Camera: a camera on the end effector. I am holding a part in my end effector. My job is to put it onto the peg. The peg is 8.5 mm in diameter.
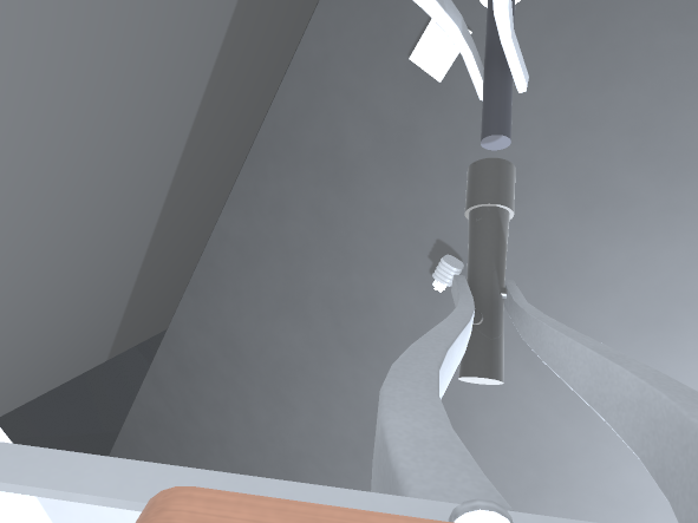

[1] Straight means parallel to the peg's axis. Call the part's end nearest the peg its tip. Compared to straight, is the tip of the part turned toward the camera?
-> No
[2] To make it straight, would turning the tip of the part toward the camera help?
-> Yes
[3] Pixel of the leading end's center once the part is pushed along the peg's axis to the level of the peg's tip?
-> (492, 132)
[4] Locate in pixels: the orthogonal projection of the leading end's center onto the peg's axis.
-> (494, 178)
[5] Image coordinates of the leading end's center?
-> (491, 169)
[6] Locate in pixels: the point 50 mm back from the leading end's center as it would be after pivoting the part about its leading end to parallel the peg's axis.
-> (483, 348)
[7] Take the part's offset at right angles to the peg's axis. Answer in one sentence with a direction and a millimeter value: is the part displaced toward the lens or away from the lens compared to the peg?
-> It is displaced 5.4 mm toward the lens.
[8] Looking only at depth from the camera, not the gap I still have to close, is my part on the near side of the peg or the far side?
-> It's on the near side.
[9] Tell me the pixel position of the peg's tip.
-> (495, 142)
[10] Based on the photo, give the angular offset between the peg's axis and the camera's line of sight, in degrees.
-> 59.3°
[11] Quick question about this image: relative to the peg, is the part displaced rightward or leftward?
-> It's displaced leftward.
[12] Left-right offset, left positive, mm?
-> 0.9 mm
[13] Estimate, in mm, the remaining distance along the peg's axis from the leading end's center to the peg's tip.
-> 11.4 mm
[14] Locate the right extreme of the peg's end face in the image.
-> (511, 142)
